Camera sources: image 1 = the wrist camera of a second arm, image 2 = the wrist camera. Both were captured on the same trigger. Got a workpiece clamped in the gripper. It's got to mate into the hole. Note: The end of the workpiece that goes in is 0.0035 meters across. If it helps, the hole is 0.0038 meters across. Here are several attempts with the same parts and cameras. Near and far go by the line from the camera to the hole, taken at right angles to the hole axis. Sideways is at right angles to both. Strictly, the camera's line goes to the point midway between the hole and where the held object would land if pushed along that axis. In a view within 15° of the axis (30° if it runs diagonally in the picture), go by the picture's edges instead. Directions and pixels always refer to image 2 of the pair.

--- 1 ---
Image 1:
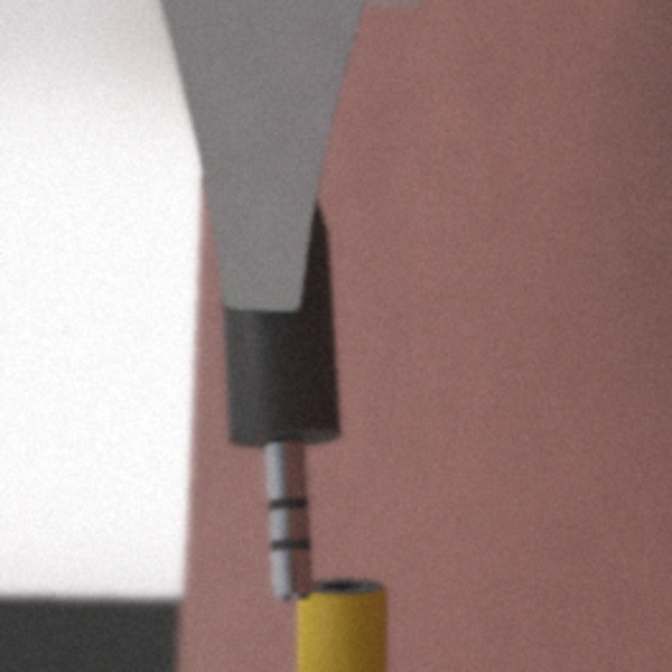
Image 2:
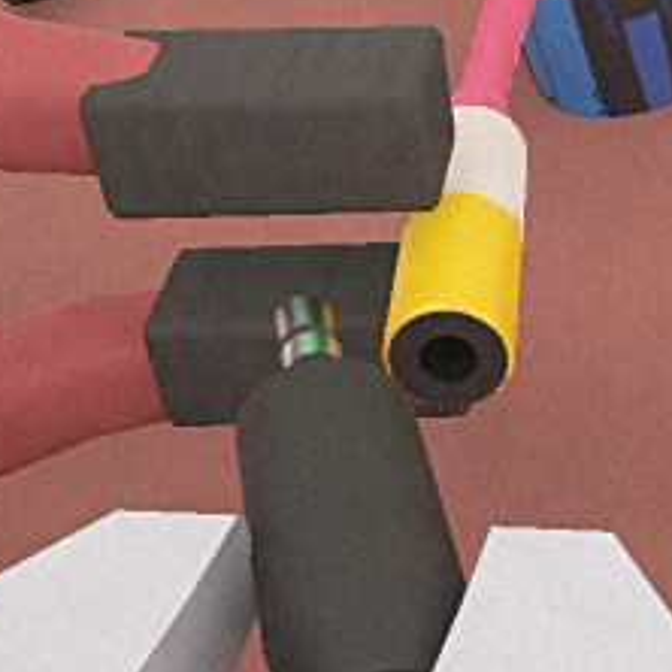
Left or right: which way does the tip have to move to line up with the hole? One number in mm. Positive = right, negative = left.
9
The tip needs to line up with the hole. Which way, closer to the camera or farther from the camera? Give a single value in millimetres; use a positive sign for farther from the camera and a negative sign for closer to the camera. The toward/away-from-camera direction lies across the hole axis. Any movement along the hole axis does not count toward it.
2

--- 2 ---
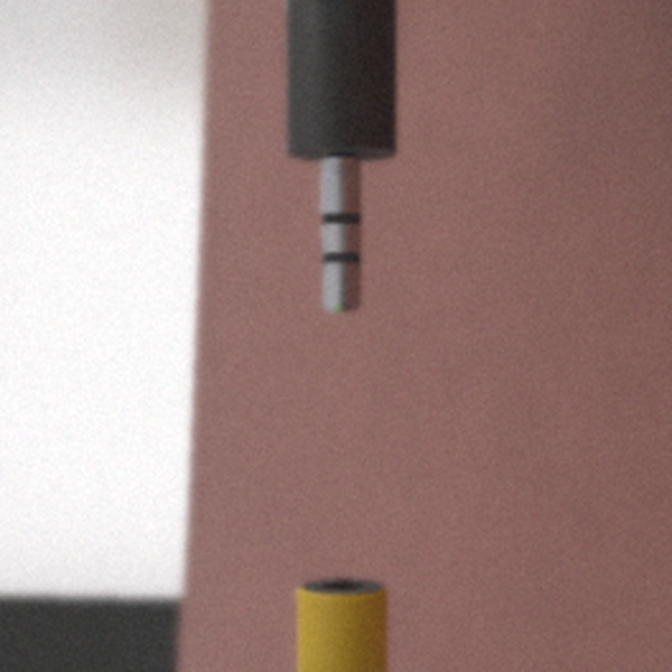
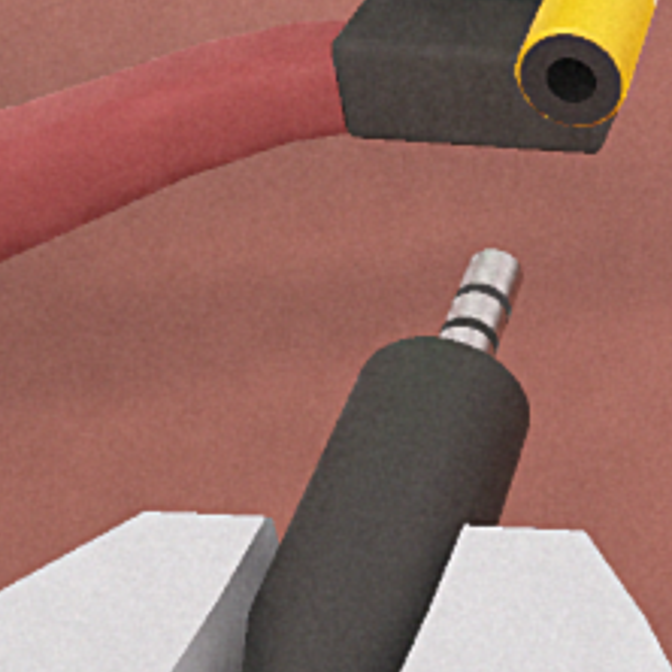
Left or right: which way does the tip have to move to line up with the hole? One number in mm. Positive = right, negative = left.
0
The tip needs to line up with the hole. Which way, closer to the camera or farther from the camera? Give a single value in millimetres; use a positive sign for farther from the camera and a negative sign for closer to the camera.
0

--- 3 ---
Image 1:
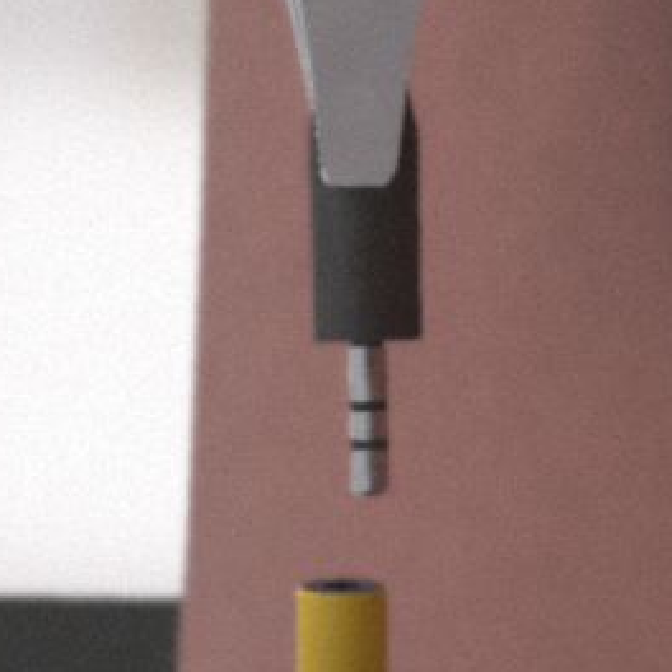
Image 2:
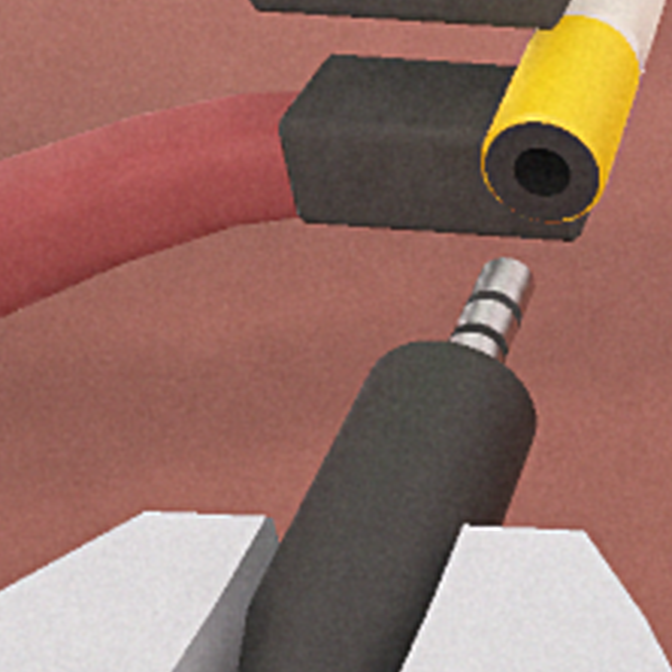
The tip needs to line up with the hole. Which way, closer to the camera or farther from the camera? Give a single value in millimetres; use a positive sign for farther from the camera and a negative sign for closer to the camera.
-3
